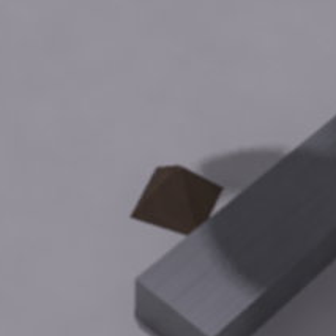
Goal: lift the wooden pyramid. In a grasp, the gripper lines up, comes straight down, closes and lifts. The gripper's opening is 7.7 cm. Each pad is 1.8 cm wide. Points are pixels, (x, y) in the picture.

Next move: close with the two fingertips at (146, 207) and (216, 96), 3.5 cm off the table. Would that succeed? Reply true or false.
false
